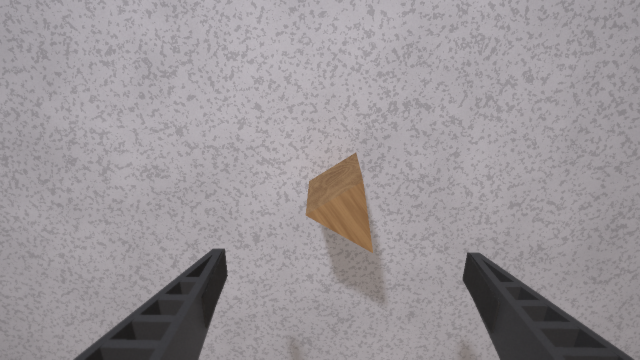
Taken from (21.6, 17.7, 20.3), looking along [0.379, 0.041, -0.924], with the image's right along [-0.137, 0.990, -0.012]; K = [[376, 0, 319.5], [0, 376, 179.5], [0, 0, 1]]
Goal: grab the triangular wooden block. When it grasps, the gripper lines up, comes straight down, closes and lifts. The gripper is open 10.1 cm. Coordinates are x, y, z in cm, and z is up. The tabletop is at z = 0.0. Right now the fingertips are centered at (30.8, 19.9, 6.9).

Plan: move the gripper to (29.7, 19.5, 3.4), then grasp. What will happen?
It's held firmly, and lifts cleanly.
